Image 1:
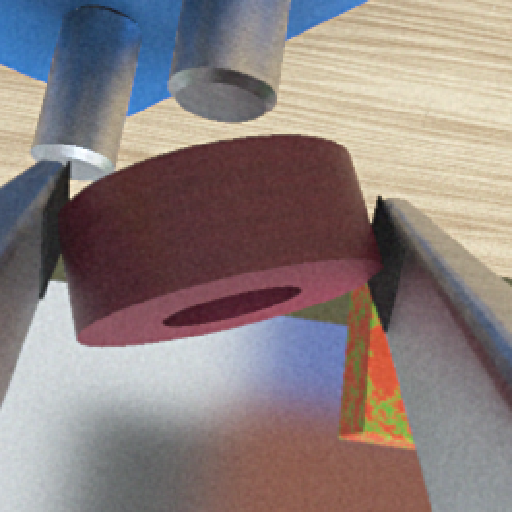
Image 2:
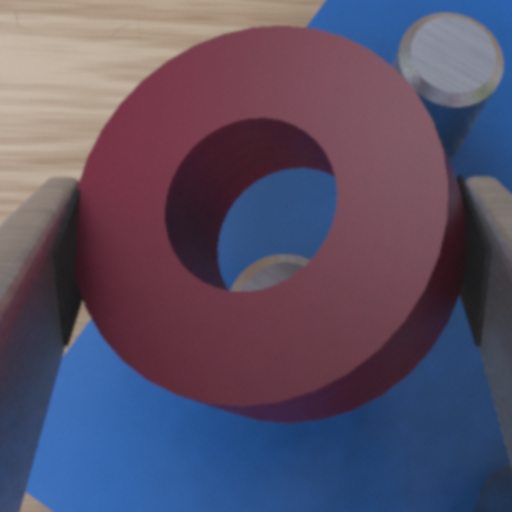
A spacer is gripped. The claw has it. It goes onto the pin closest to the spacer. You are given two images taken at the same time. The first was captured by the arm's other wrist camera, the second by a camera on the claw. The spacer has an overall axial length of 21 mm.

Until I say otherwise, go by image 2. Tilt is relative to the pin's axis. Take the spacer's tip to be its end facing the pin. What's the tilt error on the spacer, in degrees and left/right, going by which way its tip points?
20.9° right
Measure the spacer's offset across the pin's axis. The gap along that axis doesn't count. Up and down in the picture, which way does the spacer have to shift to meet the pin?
Down
